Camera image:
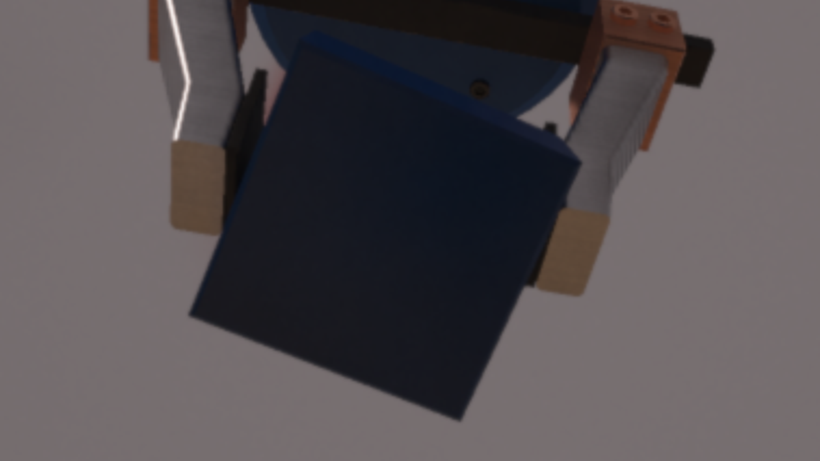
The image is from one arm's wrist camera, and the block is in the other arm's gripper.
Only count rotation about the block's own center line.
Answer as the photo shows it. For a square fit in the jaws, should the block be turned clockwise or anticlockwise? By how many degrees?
Anticlockwise, 13°
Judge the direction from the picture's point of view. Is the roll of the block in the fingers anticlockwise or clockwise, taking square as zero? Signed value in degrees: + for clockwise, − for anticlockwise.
+13
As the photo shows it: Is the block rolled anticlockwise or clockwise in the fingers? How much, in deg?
Clockwise, 13°
